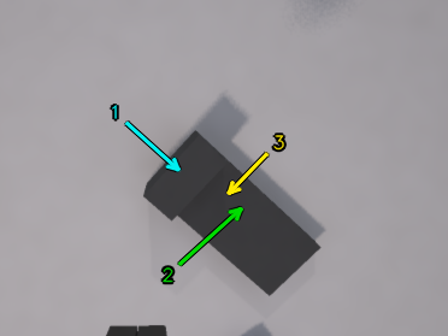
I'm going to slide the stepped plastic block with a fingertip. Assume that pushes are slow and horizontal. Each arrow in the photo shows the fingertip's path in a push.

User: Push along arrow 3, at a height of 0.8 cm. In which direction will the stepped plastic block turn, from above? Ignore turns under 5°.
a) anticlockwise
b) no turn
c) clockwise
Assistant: b
